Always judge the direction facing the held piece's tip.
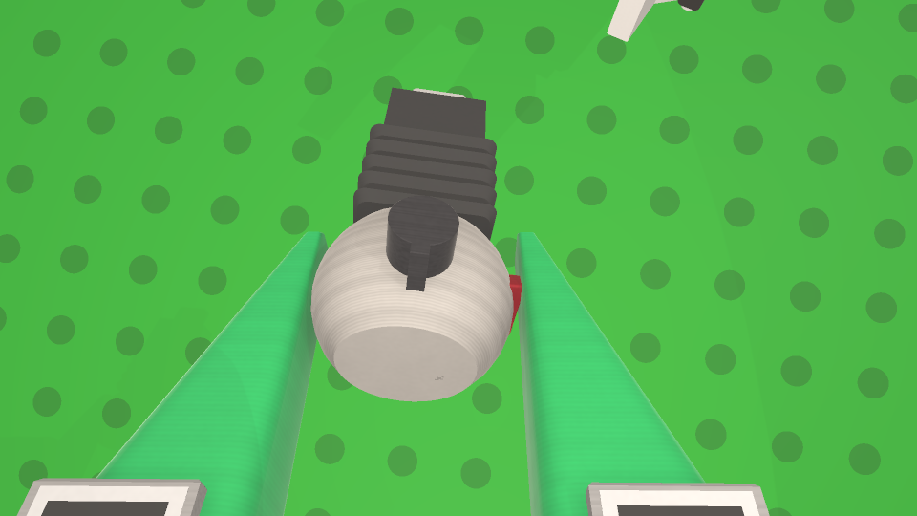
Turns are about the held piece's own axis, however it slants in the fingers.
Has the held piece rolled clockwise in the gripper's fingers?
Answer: No

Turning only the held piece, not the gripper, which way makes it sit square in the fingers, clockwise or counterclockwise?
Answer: Clockwise
